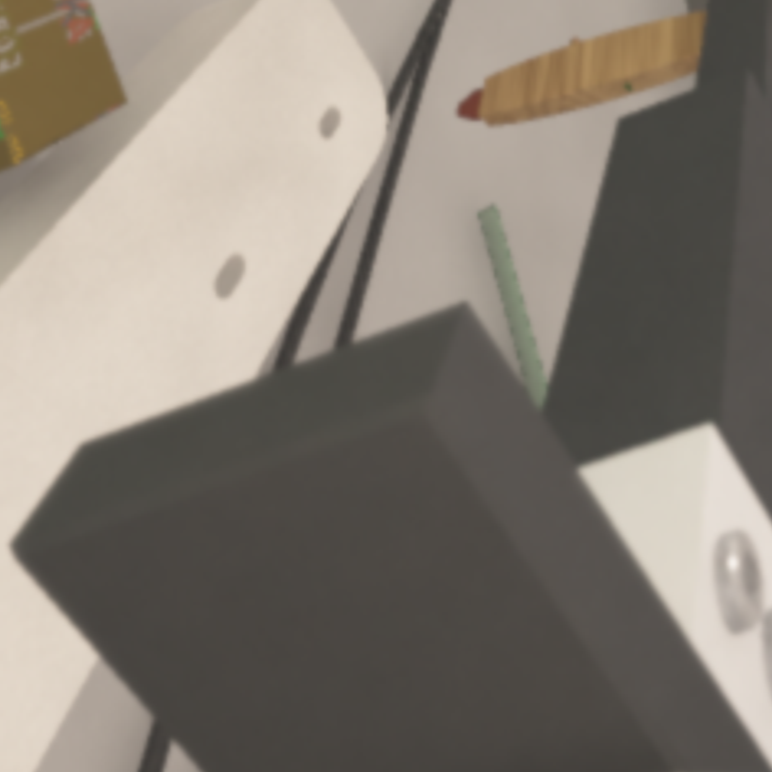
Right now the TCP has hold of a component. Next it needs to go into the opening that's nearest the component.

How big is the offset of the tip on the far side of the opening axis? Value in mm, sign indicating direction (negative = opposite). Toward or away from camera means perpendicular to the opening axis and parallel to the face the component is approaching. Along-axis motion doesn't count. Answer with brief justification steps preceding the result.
Tip at [459, 110], opening at [330, 122]
Gap along the axis ≈ 20.4 mm
Pushed straight in, it lands at [357, 145]
Its miss has a component of 23.0 px away from the camera
Scale that way ≈ 3.83 px/mm
Offset = 23.0 / 3.83 = 6.0 mm
=> 6.0
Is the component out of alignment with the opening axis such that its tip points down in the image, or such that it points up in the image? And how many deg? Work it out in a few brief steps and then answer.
Tip at [459, 110]
30 mm back along its center line: [615, 64]
If it were straight, that would be at [612, 56]
The difference has a component of 8.7 px down in the image
At about 6.04 px/mm, that's 8.7 / 6.04 = 1.4 mm
Its back end leans asin(1.4 / 30) = 3° that way, so its tip points up in the image
=> 3° up
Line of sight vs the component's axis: 60°
